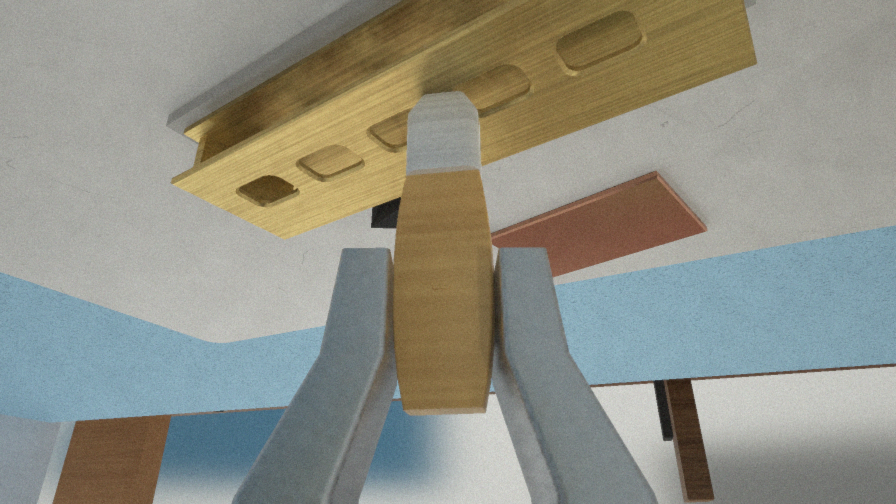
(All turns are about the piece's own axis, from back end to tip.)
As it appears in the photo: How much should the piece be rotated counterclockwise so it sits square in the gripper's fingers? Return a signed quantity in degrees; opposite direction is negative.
-9
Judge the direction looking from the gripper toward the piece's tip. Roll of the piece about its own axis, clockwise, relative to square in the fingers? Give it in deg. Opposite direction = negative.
-9
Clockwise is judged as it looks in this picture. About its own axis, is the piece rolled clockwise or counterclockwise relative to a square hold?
Counterclockwise
